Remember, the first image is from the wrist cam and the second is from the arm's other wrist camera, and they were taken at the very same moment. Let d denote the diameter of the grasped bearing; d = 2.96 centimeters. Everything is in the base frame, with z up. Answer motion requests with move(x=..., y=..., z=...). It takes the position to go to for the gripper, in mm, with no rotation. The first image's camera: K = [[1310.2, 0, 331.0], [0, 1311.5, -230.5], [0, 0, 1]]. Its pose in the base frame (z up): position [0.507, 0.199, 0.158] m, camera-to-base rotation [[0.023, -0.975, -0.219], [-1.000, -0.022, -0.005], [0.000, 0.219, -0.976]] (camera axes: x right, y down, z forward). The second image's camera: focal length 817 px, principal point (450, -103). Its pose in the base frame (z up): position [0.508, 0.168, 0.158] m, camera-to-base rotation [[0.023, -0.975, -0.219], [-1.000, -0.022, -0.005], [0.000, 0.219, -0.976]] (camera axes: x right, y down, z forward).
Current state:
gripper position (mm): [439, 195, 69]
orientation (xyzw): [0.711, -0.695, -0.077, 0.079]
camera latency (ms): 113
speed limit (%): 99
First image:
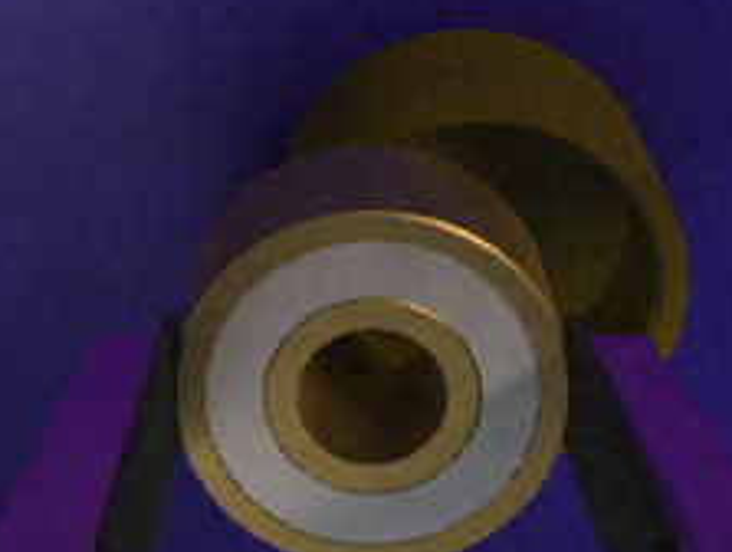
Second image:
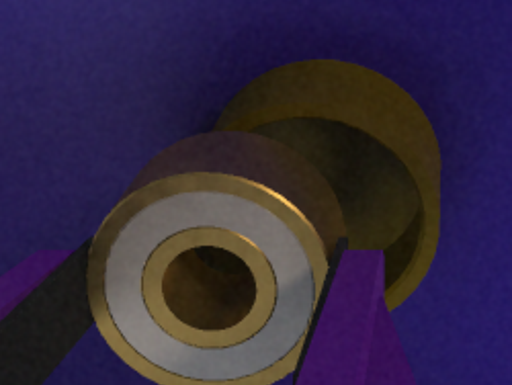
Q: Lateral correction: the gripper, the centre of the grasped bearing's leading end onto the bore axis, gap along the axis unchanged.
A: move(x=439, y=185, z=69)
